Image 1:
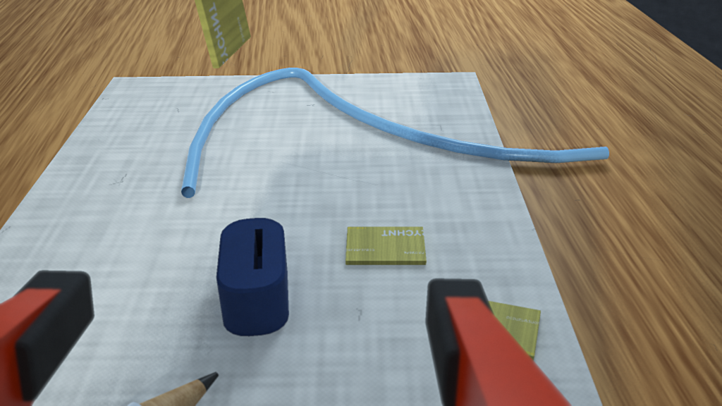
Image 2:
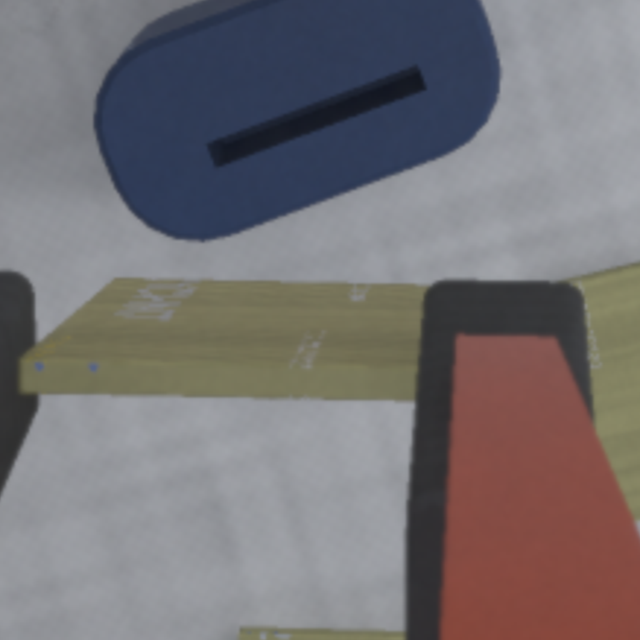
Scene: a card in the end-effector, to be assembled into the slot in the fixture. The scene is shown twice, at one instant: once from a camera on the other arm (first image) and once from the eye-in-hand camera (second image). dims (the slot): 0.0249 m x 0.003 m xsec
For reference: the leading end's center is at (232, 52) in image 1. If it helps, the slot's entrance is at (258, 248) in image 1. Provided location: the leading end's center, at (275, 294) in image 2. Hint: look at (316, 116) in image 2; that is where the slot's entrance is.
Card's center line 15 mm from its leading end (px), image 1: (220, 4)
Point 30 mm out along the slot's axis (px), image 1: (250, 176)
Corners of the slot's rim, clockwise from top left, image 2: (205, 143), (417, 64), (427, 89), (215, 168)
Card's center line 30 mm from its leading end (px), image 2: (223, 374)
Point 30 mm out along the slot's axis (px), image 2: (305, 177)
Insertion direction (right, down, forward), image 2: [-0.06, -0.17, 0.98]
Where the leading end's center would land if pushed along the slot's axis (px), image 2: (312, 106)
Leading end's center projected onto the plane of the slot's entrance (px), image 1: (255, 248)
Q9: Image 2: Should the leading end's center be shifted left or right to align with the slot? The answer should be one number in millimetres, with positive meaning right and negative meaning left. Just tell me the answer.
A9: 0.4
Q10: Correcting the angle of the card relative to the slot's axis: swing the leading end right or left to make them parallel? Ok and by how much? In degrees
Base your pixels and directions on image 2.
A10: Left, 3°
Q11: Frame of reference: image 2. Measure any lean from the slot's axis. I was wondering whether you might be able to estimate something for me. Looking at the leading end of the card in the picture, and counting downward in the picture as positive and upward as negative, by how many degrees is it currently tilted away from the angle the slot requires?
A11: +7°
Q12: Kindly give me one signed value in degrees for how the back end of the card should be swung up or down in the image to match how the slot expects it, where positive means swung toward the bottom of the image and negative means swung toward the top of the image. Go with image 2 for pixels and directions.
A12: +7°
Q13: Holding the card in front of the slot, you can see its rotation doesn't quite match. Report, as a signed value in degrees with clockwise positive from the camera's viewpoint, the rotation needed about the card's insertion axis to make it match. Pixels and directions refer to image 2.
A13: -22 degrees
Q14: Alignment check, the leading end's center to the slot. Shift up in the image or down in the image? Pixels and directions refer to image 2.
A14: Down
